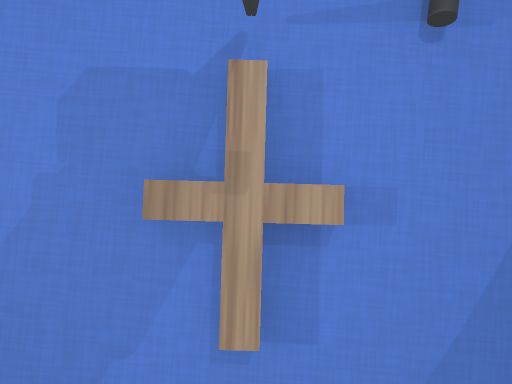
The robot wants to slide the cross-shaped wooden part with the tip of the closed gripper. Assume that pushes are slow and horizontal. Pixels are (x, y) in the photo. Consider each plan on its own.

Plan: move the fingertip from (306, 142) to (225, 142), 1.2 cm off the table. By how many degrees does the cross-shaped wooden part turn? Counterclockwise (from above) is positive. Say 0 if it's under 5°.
18

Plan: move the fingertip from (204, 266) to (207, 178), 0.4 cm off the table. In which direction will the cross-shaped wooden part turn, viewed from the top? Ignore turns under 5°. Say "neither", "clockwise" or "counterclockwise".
clockwise

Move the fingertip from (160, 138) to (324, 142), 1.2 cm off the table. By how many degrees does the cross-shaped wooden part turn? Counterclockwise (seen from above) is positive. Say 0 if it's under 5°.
-40

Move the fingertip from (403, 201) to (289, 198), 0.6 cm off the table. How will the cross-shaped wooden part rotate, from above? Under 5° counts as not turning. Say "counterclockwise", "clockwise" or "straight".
straight

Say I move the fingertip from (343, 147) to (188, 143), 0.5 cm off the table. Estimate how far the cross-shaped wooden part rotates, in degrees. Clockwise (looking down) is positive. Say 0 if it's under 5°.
-34

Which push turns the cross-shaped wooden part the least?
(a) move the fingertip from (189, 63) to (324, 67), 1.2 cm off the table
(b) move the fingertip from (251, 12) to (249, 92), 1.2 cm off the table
(b)

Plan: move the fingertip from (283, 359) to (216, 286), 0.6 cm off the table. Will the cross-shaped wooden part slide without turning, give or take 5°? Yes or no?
No

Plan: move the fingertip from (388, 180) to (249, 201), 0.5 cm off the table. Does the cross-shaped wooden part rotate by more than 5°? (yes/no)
no

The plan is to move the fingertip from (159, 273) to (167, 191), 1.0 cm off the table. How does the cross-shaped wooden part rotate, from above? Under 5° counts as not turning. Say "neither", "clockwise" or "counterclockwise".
clockwise

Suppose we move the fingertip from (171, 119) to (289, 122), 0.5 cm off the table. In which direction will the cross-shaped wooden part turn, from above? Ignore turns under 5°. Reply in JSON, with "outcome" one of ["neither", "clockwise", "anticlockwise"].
{"outcome": "clockwise"}

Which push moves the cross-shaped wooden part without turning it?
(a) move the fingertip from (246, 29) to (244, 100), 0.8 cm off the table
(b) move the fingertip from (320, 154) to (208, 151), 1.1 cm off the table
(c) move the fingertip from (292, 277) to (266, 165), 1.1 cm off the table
(a)
